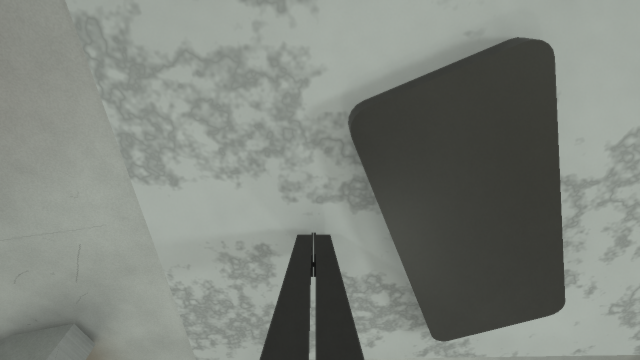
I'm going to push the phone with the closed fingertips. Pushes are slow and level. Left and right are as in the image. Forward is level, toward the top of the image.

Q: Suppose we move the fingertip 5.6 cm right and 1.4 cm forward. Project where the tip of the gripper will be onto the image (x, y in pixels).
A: (438, 218)

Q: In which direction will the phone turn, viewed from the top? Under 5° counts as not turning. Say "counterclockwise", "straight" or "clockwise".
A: clockwise
